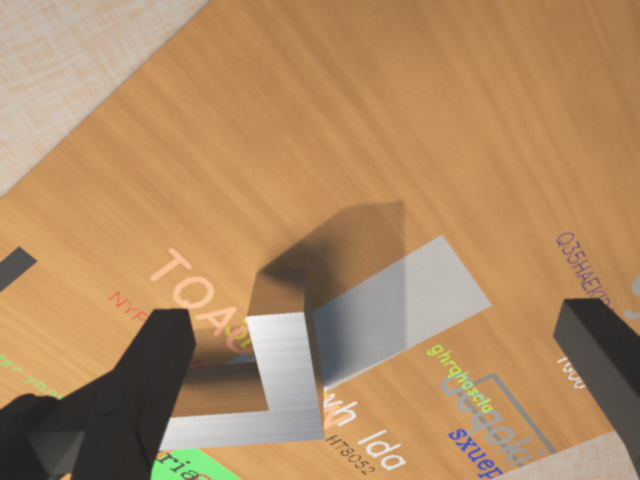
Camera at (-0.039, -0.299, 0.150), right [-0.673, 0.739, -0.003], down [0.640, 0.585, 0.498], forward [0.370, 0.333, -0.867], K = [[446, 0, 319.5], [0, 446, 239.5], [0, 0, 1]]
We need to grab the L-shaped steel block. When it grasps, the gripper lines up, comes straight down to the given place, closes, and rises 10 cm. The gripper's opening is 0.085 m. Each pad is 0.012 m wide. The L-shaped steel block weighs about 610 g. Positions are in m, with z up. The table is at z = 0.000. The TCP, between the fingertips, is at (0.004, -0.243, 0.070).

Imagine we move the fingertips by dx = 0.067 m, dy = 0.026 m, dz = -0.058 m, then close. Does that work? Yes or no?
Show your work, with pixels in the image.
Open fingertips: (187, 357) and (388, 352)
Their height above the table: 0.012 m
Way in: clear.
The fingers overlap it by 0.016 m from their tips.
Width at the pads: 0.021 m
Once gripped, the pads press on it about 5° from head-on.
Weight: about 610 g
Center of mass: (245, 382), 0.025 m horizontally from the middle of where it's gripped
The pads can hold that.
Answer: Yes

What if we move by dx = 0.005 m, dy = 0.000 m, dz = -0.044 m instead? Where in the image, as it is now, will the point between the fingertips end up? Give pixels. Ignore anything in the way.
(349, 241)
